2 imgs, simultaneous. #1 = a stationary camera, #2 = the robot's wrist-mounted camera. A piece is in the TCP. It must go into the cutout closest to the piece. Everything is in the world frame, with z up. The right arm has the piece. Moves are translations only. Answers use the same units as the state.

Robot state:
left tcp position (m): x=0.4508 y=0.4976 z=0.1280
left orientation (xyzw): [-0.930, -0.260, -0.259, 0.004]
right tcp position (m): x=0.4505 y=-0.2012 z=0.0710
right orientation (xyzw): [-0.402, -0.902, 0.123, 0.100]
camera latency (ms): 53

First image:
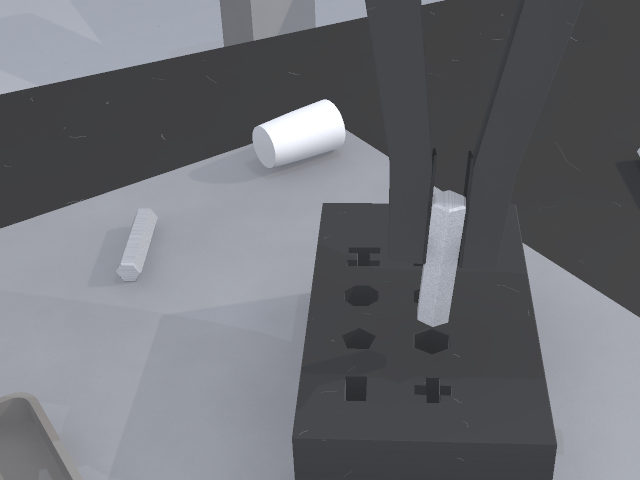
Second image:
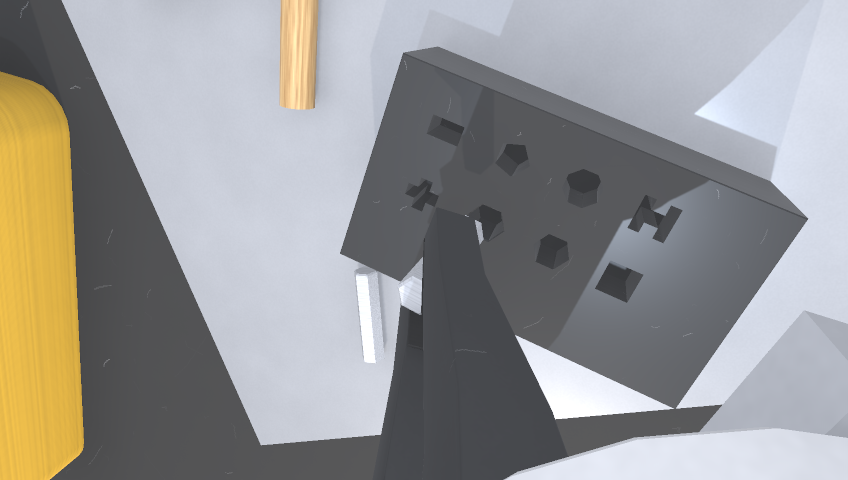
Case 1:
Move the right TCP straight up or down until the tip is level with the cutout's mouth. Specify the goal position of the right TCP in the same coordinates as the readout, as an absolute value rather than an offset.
x=0.4505 y=-0.2012 z=0.0599
